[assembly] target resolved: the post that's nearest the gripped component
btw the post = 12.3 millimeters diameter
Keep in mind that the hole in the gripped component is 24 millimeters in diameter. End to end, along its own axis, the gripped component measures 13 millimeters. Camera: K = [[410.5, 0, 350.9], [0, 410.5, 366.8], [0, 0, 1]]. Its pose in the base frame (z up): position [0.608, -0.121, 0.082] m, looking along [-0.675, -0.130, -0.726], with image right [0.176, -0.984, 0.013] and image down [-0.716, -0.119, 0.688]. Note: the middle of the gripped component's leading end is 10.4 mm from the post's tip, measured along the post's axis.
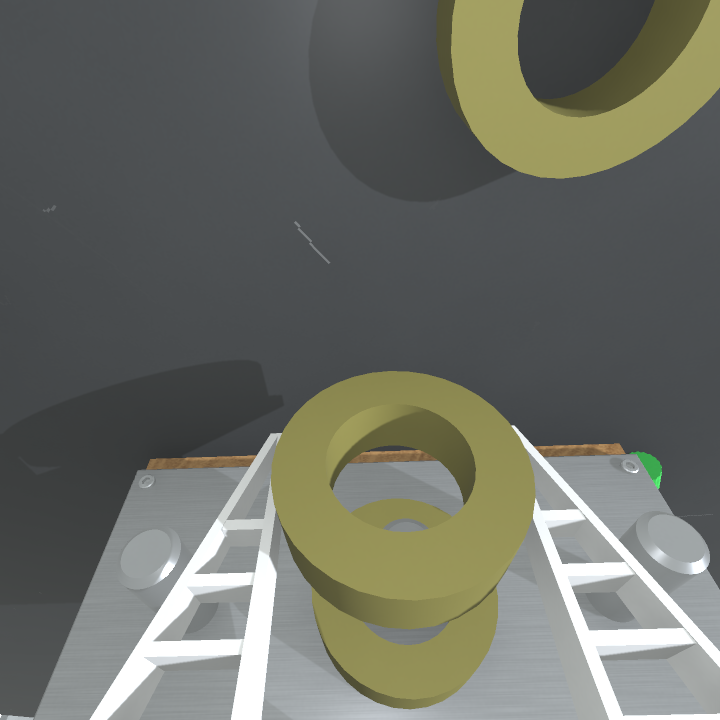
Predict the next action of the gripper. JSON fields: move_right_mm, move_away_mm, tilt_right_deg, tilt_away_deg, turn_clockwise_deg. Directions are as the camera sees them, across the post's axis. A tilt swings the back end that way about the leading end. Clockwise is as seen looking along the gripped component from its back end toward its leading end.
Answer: {"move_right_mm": 3.0, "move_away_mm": -3.5, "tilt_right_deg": 0, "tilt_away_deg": 0, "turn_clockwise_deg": 0}
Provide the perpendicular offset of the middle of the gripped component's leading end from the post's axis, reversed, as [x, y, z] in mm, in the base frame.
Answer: [0.5, -2.2, 4.0]
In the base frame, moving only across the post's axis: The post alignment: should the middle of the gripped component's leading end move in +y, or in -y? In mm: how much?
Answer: -y, 2.2 mm
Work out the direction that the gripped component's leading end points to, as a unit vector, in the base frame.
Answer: [-0.98, -0.22, 0.01]
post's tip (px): [408, 545]
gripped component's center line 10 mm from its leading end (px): [398, 468]
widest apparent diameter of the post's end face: 51 px
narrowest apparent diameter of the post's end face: 46 px
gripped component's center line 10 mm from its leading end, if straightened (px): [398, 469]
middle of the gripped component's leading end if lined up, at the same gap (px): [411, 519]
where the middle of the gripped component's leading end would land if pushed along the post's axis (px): [394, 525]
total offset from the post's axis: 4.5 mm
